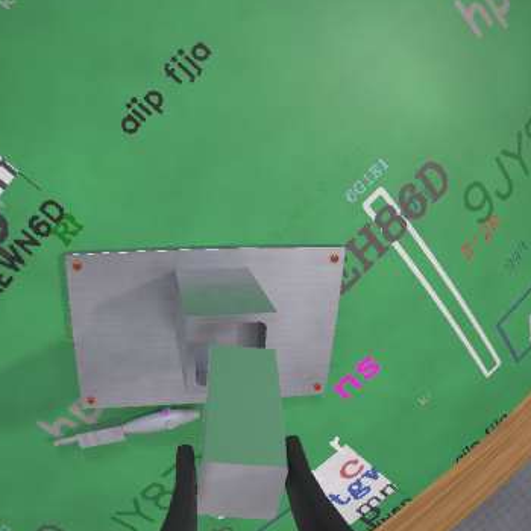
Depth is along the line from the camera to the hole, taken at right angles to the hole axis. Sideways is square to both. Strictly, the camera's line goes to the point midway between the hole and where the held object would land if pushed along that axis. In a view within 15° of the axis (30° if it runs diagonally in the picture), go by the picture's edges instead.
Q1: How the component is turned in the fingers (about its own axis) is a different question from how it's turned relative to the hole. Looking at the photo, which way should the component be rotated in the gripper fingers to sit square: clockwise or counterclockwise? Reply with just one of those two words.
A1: counterclockwise

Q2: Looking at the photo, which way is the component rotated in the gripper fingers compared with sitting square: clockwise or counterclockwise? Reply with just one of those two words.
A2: clockwise

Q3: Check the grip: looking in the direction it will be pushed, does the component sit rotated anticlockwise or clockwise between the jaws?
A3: It sits rotated clockwise between the jaws.

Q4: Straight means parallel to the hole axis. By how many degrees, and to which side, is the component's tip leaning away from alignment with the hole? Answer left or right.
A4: 12.1 degrees, right

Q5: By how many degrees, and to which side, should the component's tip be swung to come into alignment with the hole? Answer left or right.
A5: 12.1 degrees, left

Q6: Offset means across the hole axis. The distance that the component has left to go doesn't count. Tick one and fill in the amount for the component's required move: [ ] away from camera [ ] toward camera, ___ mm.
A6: Toward camera, 1.4 mm

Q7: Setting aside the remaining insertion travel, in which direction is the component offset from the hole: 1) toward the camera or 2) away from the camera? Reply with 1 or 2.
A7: 2

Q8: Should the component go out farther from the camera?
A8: No

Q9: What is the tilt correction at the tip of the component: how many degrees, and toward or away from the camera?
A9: 1.5° away from the camera
